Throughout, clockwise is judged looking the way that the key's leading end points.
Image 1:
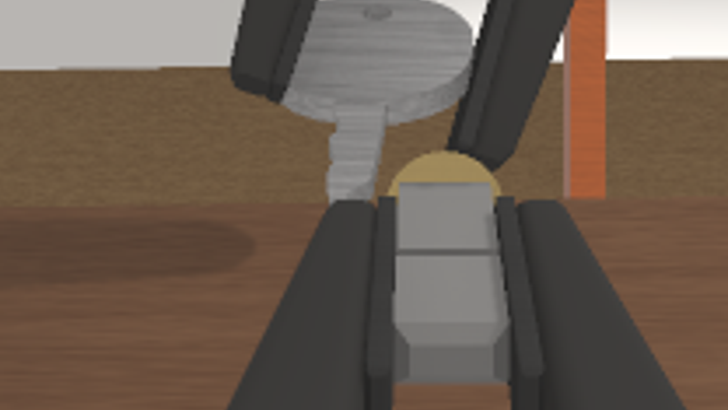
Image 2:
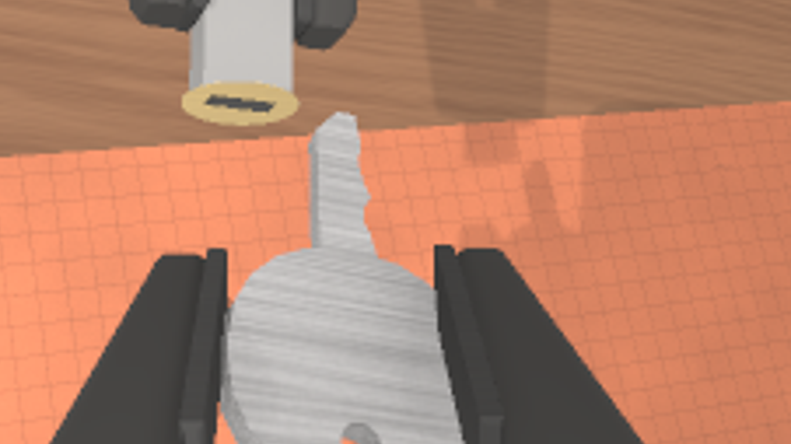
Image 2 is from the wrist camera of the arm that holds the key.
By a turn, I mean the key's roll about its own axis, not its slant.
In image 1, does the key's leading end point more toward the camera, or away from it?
Toward
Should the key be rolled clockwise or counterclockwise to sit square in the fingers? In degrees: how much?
20° counterclockwise
